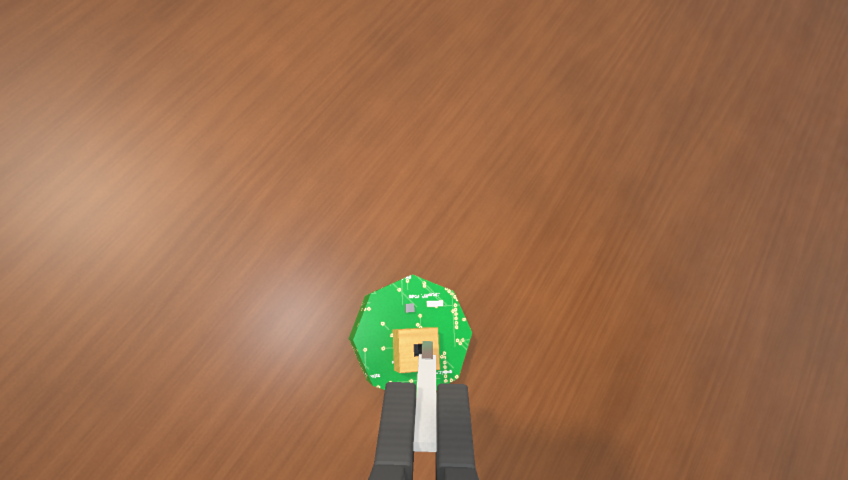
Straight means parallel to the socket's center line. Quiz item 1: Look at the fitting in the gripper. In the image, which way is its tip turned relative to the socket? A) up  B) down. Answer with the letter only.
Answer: A
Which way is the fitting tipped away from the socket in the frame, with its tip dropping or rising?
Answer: rising
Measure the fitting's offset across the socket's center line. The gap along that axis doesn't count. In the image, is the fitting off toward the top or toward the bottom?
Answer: Top
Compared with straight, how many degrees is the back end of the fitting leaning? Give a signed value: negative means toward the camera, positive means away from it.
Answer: -12°
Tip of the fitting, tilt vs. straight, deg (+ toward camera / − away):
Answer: -12°
